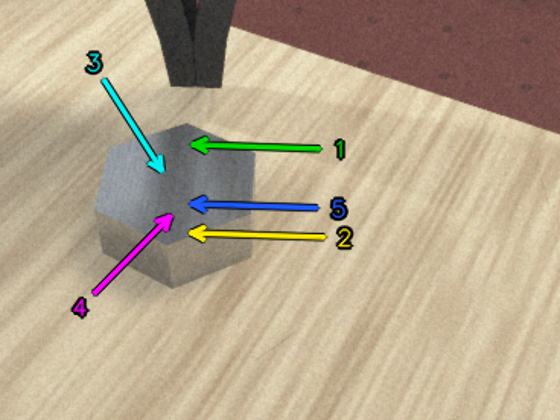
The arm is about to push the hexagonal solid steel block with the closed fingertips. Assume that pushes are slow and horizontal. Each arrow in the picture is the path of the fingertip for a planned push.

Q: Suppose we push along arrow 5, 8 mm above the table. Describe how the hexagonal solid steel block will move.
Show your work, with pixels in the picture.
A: The push goes from (316, 207) to (192, 203).
In the picture, it goes mostly left.
The center of mass is at (179, 202).
The push's line passes through the center of mass.
Pushing left, through the center of mass, slides it with almost no turn.
Answer: It slides along with almost no turn.
